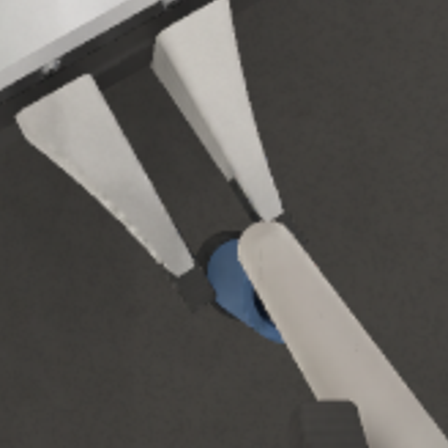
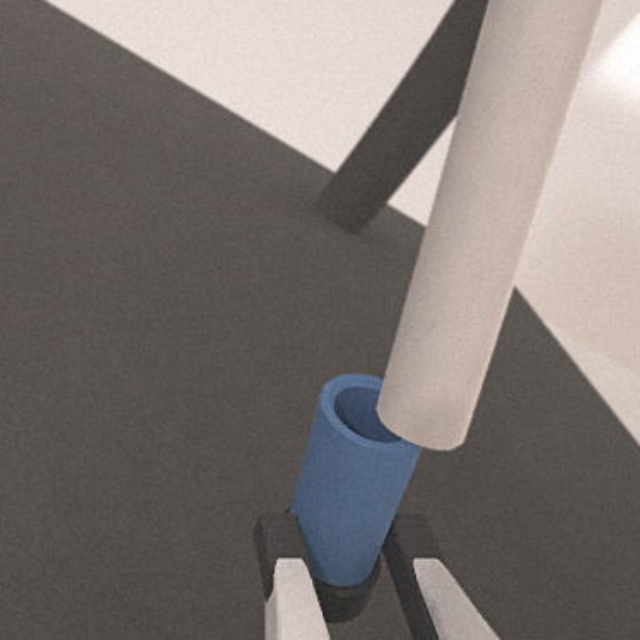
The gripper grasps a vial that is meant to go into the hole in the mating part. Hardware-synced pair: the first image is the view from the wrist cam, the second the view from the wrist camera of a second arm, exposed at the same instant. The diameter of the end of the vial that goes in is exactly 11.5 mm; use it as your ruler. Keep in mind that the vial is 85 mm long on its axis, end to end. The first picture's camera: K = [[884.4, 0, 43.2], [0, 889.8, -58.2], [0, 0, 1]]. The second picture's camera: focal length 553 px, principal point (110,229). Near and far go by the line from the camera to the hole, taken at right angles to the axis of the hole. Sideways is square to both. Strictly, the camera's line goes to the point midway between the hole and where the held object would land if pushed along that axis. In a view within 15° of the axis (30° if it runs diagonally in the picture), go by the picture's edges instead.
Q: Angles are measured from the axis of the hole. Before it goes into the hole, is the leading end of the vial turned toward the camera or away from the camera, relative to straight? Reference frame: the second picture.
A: toward
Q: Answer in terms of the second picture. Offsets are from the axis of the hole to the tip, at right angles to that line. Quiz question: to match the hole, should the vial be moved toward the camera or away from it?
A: Away from it
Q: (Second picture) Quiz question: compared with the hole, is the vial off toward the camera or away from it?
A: Toward it
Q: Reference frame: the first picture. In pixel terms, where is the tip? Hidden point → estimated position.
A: (265,247)
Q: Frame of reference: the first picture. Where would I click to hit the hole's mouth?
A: (284,297)
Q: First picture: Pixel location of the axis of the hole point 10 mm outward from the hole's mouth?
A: (298,304)
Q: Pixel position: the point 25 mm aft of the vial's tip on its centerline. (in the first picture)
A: (305,308)
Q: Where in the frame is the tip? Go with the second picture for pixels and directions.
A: (417,428)
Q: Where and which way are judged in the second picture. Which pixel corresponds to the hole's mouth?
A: (373,408)
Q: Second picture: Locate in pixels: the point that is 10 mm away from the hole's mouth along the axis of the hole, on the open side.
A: (387,364)
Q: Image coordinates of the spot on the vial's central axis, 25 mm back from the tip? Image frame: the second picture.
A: (465,265)
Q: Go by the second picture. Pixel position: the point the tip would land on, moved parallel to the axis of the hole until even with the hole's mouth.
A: (401,466)
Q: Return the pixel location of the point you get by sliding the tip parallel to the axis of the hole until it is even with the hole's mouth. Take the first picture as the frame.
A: (255,244)
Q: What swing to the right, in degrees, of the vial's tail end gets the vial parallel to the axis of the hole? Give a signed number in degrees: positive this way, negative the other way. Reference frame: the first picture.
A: -1
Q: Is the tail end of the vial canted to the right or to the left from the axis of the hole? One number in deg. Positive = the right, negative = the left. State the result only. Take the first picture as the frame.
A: 1
